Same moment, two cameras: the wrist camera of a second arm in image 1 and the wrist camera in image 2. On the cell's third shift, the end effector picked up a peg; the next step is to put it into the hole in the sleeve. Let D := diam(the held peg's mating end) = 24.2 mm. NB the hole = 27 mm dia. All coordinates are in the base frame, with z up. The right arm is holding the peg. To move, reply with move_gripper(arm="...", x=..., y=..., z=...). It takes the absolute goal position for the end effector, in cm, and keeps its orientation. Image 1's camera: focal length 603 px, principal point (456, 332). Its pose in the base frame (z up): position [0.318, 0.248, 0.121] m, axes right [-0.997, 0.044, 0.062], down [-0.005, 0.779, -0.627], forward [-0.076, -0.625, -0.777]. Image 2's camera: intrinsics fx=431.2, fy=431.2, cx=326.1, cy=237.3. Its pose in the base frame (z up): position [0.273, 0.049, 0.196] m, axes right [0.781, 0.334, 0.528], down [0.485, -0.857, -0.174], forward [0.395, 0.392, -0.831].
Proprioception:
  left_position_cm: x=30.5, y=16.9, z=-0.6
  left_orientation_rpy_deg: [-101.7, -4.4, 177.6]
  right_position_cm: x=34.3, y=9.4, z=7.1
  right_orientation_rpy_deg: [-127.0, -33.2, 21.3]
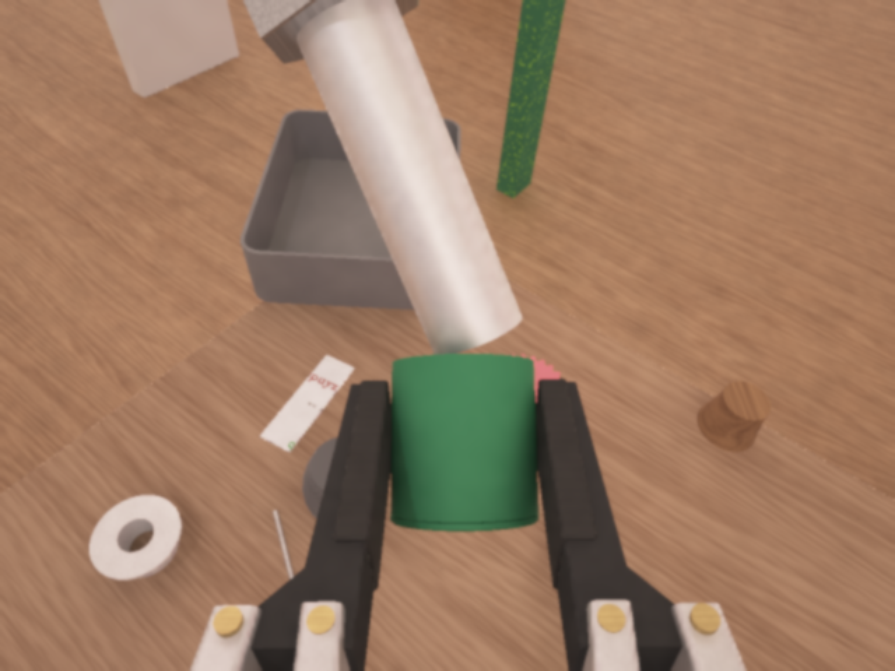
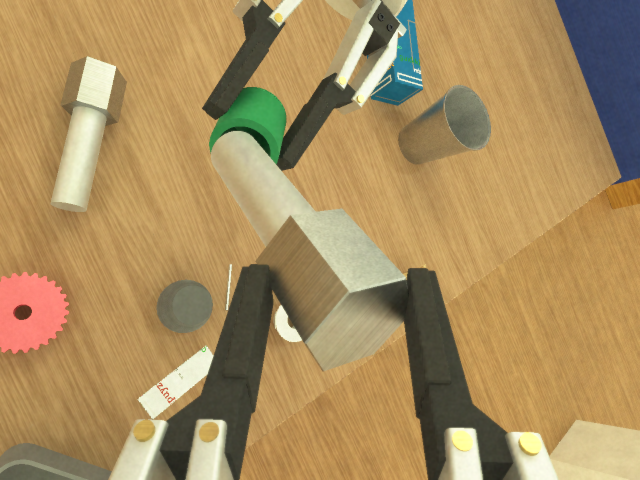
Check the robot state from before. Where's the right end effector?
x=34.3, y=9.4, z=7.1
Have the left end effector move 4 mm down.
move_gripper(arm="left", x=30.5, y=16.9, z=-1.0)
